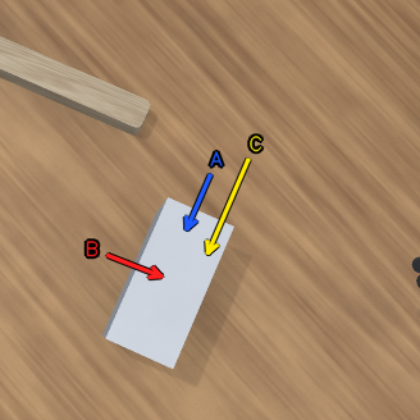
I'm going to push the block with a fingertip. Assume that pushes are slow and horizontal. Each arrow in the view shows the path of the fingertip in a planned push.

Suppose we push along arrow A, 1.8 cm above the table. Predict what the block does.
It slides along with almost no turn.
